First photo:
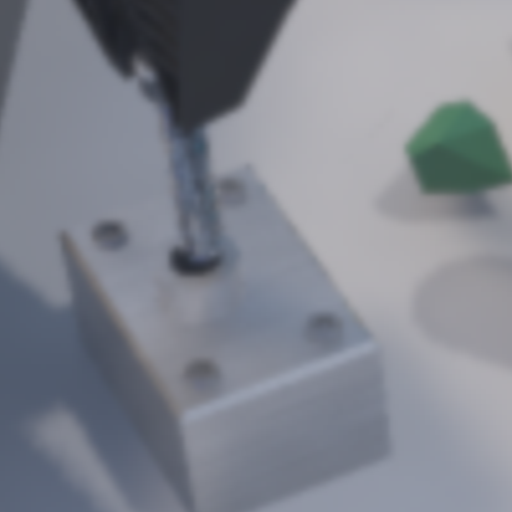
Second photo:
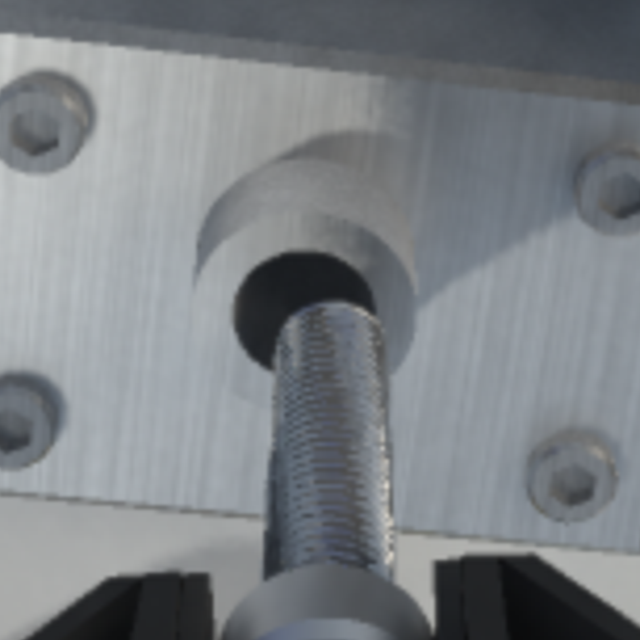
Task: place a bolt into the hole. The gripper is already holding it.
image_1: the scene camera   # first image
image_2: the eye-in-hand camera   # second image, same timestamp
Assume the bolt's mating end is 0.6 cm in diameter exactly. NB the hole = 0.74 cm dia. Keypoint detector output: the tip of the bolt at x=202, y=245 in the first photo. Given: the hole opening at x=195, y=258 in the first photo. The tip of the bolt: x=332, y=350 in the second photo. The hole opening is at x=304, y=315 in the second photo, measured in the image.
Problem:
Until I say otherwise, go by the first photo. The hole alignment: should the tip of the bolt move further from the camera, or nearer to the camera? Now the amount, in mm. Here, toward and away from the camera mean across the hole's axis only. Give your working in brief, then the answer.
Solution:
The first photo: tip at x=202, y=245, hole at x=195, y=258
The second photo: tip at x=332, y=350, hole at x=304, y=315
Let g be the gap along the axis, d the offset away from the first photo's camera, and s the offset to the right in the first photo
s ≈ 1.2 mm
In the first photo it looks 1.6 mm out along the axis: 0.74 g + 0.68 d = 1.6
In the second photo it looks 1.5 mm across the axis (right is positive): 0.92 d - 0.39 s = 1.5
Solving: g = 0.2 mm, d = 2.1 mm
=> nearer, 2.1 mm
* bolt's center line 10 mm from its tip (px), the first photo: x=193, y=189
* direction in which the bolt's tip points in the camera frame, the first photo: [0.00, 0.68, 0.73]
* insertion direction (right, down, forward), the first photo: [-0.01, 0.69, 0.73]
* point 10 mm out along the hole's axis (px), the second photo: x=301, y=410
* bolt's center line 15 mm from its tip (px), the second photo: x=329, y=498
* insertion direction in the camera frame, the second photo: [-0.06, -0.37, 0.93]
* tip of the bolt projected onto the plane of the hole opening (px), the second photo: x=332, y=348
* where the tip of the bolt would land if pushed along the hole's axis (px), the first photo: x=202, y=246
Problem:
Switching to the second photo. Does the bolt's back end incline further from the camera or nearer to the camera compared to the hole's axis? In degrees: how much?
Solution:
nearer, 1°
